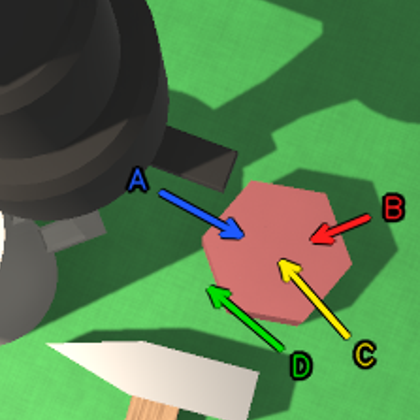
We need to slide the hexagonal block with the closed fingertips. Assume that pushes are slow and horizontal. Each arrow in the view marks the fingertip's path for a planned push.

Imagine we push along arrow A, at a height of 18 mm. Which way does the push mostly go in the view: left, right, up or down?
right

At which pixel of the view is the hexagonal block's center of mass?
(274, 255)

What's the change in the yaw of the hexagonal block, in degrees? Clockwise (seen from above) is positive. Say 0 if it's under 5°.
0
